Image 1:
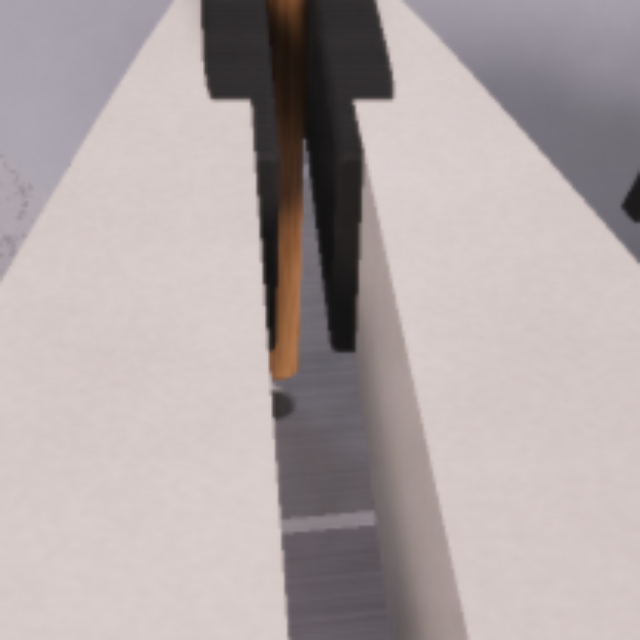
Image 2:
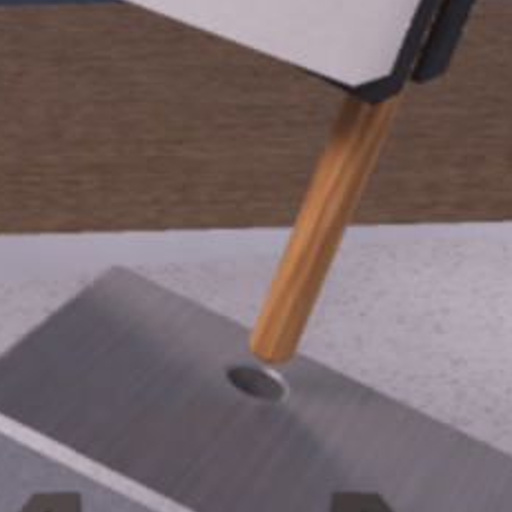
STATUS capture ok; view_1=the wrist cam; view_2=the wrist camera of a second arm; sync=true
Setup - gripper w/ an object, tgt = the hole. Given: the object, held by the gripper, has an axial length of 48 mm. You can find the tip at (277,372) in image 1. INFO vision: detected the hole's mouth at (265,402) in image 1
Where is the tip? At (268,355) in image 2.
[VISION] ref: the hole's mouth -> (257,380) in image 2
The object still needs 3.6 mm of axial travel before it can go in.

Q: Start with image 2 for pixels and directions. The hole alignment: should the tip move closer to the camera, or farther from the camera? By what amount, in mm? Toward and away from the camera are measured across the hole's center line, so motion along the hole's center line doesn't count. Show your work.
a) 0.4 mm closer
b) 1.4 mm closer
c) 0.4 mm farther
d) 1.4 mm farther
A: Image 2: tip at (268,355), hole at (257,380)
Image 1: tip at (277,372), hole at (265,402)
Let g be the gap along the axis, d the offset away from image 2's camera, and s the offset to the right in image 2
s ≈ 0.0 mm
In image 2 it looks 2.6 mm out along the axis: 0.88 g + 0.47 d = 2.6
In image 1 it looks 1.3 mm across the axis (right is positive): -0.94 d - 0.33 s = 1.3
Solving: g = 3.7 mm, d = -1.4 mm
So: d
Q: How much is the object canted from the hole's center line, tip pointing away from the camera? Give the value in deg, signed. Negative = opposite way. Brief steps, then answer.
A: Tip at (268,355)
20 mm back along its center line: (345,164)
If it were straight, that would be at (345,164)
The difference has a component of 0.0 px farther from the camera
At about 3.99 px/mm, that's 0.0 / 3.99 = 0.0 mm
Its back end leans asin(0.0 / 20) = 0° that way
So: 0
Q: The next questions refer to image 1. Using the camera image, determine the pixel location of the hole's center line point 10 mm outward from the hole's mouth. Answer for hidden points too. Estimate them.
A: (267,324)
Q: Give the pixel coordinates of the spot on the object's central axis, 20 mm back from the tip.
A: (281,211)
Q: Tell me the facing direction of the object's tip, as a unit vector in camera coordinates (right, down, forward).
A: [0.00, 0.92, 0.40]
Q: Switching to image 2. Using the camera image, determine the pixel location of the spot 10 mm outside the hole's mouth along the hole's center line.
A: (293,291)
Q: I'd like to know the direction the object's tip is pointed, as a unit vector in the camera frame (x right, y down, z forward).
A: [-0.32, 0.79, 0.53]
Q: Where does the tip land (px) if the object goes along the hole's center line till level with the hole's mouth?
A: (255,386)
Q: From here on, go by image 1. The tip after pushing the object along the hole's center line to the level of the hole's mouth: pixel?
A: (277,400)
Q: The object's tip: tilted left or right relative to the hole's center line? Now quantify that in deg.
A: 0°
